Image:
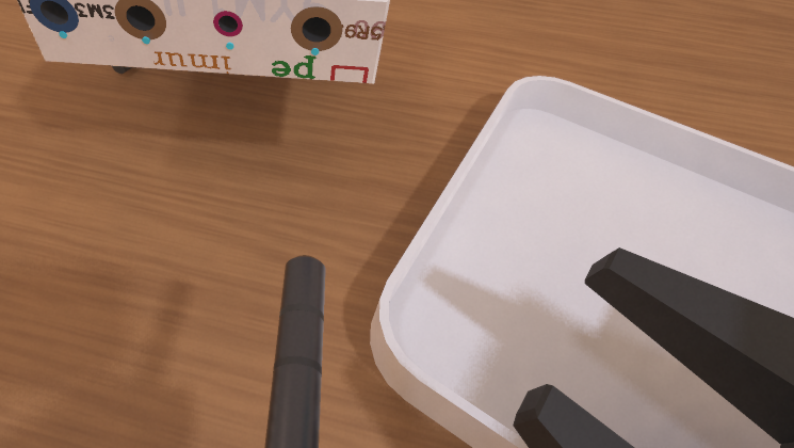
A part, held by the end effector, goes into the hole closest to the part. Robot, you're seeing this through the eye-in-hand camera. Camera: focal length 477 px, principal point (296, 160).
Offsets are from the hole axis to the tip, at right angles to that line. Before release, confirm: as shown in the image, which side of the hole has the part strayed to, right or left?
Right
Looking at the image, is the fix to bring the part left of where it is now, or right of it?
The fix is to bring it left.
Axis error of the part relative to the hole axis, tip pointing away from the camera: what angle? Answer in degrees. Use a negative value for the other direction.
+7.0
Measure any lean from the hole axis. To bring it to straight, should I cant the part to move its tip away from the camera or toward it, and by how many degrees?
Tip toward the camera, 7.0°
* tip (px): (305, 263)
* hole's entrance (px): (316, 29)
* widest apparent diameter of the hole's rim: 29 px
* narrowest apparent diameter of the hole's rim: 25 px
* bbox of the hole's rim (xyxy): [302, 17, 331, 42]
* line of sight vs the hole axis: 34.0°
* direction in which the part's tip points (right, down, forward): [0.08, -0.67, 0.74]
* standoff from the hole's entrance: 63.7 mm
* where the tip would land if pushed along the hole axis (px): (323, 30)
